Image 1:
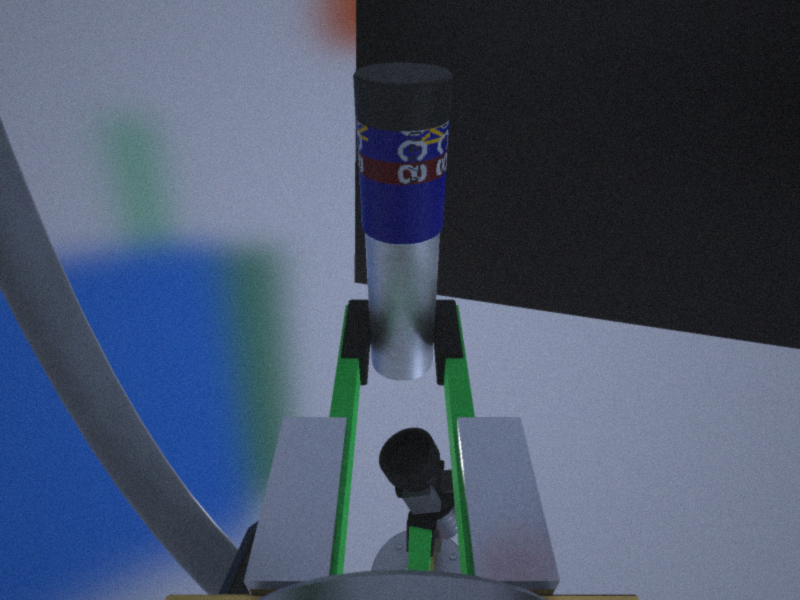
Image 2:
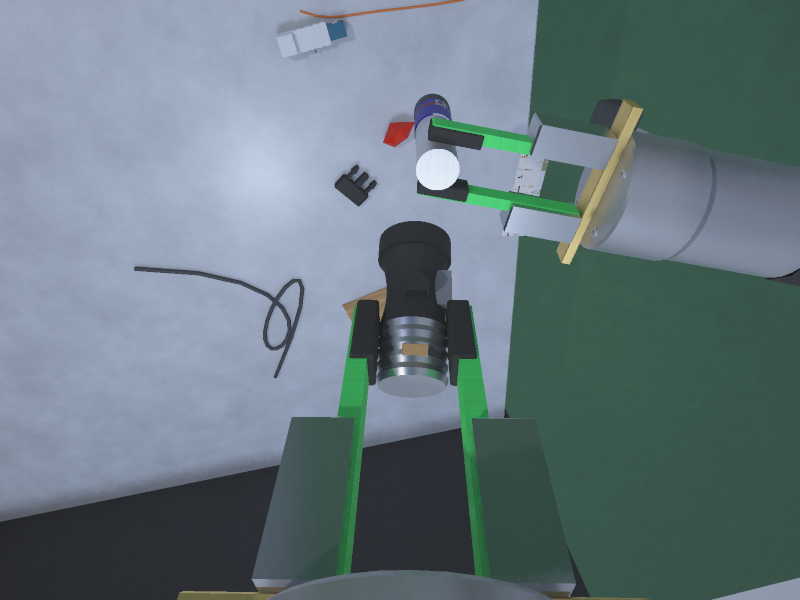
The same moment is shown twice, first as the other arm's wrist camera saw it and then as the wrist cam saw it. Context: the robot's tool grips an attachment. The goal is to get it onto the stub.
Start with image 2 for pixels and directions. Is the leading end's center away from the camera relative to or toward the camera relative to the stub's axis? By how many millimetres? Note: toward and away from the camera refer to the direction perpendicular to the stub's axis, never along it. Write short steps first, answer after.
Image 2: leading end at (415, 242), stub at (437, 170)
Image 1: leading end at (405, 451), stub at (402, 358)
Let g be the gap along the axis, d the offset away from image 2's camera, and s the offset to the right in image 2
s ≈ -11.8 mm
In image 2 it looks 26.6 mm out along the axis: 0.39 g + 0.92 d + 0.05 s = 26.6
In image 1 it looks 43.8 mm out along the axis: 0.72 g + 0.17 d + 0.67 s = 43.8
Solving: g = 72.0 mm, d = -1.0 mm
Answer: Toward, 1.0 mm
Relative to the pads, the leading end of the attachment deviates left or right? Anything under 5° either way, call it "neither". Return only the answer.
neither
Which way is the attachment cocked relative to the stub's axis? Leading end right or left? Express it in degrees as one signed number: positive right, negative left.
3
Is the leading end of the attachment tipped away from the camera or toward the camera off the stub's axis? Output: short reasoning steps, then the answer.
If it were straight, the attachment would be seen about 31° from end-on
It's seen about 54° from end-on
Its back end leans 54 - 31 = 23° away from the camera, so its leading end points toward the camera
Answer: Toward
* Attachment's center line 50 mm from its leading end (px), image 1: (440, 509)
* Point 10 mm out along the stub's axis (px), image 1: (401, 377)
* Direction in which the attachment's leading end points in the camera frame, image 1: [-0.37, -0.77, -0.51]
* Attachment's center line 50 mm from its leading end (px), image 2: (412, 360)
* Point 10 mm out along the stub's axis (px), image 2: (438, 178)
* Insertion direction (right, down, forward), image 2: [0.02, -0.61, 0.79]
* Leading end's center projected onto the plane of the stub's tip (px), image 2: (414, 169)
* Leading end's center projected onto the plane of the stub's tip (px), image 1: (407, 336)
